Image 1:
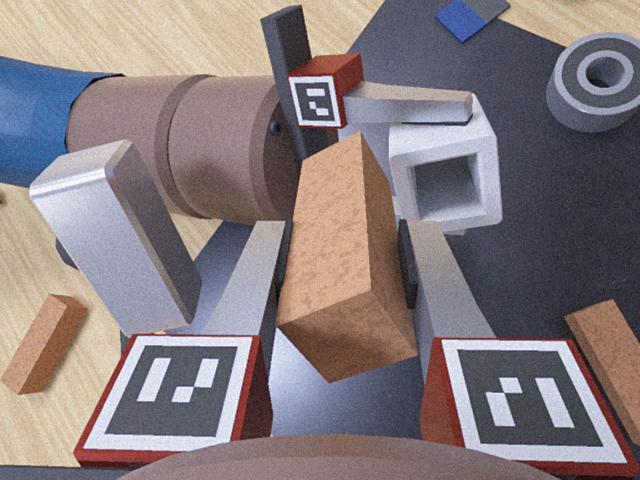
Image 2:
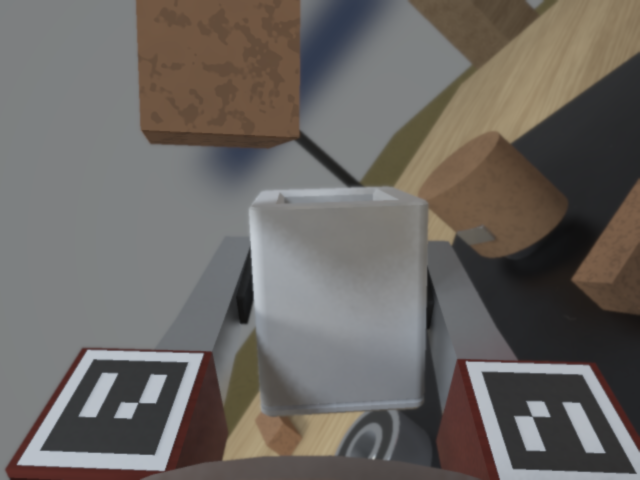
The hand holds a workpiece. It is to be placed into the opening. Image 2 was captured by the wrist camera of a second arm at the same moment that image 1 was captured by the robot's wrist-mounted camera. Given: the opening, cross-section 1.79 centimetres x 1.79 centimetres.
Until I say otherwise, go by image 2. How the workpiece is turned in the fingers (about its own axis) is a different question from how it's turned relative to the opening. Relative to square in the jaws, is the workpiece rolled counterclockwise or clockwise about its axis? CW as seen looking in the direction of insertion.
counterclockwise
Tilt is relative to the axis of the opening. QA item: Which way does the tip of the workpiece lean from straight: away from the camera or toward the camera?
The tip leans 4.3° toward the camera.
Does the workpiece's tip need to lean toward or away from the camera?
It needs to lean away from the camera.
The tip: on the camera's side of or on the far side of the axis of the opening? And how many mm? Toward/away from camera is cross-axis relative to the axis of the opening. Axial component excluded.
camera's side, 23.8 mm
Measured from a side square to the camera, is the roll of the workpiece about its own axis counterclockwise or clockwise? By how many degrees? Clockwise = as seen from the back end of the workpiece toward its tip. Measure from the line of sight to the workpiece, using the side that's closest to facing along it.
counterclockwise, 5.1 degrees
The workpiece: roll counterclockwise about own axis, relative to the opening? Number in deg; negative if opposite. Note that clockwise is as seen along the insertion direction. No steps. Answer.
14.6
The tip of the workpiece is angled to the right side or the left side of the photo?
It is angled to the left side.
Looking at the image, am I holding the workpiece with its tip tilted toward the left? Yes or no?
Yes
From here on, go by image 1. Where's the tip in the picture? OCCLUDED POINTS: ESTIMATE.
(346, 171)
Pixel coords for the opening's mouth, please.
(447, 190)
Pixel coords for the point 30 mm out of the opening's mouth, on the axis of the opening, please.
(460, 254)
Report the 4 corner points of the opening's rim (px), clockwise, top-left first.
(409, 168), (477, 154), (483, 211), (419, 222)
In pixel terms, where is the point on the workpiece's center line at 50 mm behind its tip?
(347, 311)
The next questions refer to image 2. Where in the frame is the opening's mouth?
(332, 195)
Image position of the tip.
(217, 141)
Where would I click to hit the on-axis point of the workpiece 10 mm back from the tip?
(215, 57)
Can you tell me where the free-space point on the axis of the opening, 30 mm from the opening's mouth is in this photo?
(329, 17)
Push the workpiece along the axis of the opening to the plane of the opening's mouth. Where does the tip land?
(222, 219)
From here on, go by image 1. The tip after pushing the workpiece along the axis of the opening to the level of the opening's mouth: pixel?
(349, 155)
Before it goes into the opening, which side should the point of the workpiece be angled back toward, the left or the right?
It should be angled back toward the right.
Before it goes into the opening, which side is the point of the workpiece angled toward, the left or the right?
It's angled toward the left.
